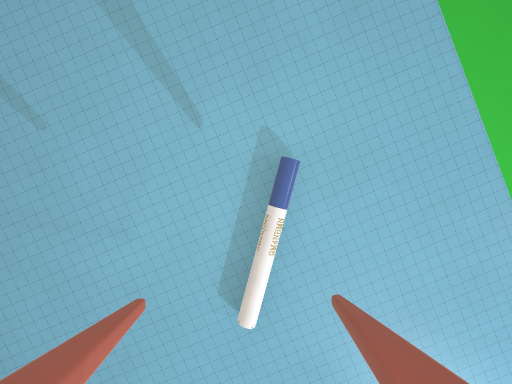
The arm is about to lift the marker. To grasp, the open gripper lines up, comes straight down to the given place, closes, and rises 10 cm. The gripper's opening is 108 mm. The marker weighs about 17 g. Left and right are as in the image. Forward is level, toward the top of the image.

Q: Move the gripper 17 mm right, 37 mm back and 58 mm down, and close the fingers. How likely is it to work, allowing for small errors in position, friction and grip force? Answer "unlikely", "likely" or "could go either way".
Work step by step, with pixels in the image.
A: Open fingertips: (199, 309) and (328, 307)
Their height above the table: 6 mm
Way in: clear.
The fingers overlap it by 10 mm from their tips.
Width at the pads: 16 mm
Once gripped, the pads press on it about 10° from head-on.
Weight: about 17 g
Center of mass: (268, 241), 59 mm horizontally from the middle of where it's gripped
The pads can hold that.
Answer: likely

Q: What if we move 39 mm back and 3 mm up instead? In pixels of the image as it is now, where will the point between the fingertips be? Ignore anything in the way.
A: (238, 371)

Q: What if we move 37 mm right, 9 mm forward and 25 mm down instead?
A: (294, 270)

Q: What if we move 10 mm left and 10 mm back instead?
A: (222, 319)

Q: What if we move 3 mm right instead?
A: (244, 302)
